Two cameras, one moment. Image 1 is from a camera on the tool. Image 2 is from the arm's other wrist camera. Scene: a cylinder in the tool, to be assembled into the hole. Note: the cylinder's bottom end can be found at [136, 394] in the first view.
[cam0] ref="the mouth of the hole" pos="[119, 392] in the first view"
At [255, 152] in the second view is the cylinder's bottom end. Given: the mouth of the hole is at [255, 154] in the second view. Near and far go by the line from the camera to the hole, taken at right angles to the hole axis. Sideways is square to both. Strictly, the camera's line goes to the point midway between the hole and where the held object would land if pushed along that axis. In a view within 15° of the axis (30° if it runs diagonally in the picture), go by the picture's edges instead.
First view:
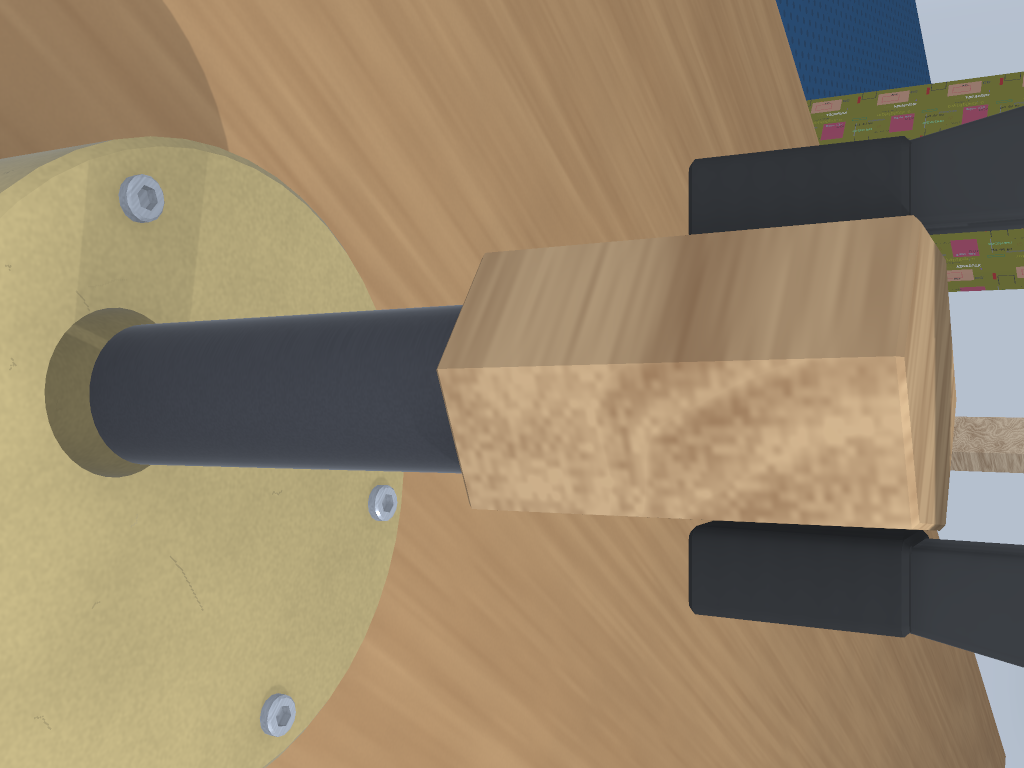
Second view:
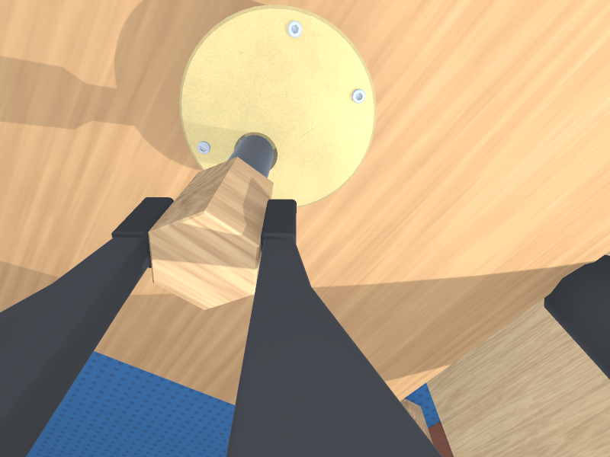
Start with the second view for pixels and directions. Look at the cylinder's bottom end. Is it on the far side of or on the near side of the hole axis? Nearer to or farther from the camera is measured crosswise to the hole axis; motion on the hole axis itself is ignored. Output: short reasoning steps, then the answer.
The second view: leading end at [255, 152], hole at [255, 154]
The first view: leading end at [136, 394], hole at [119, 392]
Let g be the gap along the axis, d the offset away from the second view's camera, and s the offset to the right in the second view
s ≈ -0.3 mm
In the second view it looks -0.8 mm out along the axis: 0.32 g + 0.95 d = -0.8
In the first view it looks 1.9 mm out along the axis: 0.64 g - 0.72 d - 0.28 s = 1.9
Solving: g = 1.4 mm, d = -1.3 mm
So: near side
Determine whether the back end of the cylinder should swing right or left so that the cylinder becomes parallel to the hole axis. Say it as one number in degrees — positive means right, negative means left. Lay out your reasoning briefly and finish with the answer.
Leading end at [255, 152]
50 mm back along its center line: [237, 193]
If it were straight, that would be at [239, 195]
The difference has a component of 3.2 px left
At about 2.99 px/mm, that's 3.2 / 2.99 = 1.1 mm
Its back end leans asin(1.1 / 50) = 1° that way, so its leading end points right
So: 1
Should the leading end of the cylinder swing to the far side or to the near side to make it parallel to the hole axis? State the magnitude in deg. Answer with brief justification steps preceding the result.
Leading end at [255, 152]
50 mm back along its center line: [237, 193]
If it were straight, that would be at [239, 195]
The difference has a component of 1.6 px to the near side
At about 2.62 px/mm, that's 1.6 / 2.62 = 0.6 mm
Its back end leans asin(0.6 / 50) = 1° that way, so its leading end points to the far side
So: near side, 1°
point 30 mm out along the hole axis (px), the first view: [305, 393]
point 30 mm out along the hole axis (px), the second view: [247, 176]
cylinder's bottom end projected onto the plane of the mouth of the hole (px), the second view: [256, 151]
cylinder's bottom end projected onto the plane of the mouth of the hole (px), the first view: [128, 394]
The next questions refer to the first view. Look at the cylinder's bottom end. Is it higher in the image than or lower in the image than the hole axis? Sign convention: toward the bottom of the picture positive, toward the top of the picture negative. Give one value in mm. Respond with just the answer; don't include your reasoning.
0.3
